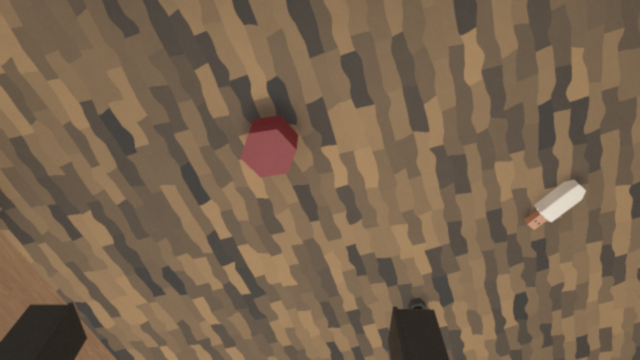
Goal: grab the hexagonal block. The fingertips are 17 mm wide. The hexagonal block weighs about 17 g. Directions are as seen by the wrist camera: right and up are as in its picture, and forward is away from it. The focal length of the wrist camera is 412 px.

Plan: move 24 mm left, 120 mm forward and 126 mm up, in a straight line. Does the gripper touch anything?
Yes.

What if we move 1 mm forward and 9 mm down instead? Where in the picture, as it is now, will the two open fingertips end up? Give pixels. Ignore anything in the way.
(82, 348) and (389, 351)

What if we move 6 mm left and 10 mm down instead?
(61, 352) and (370, 355)
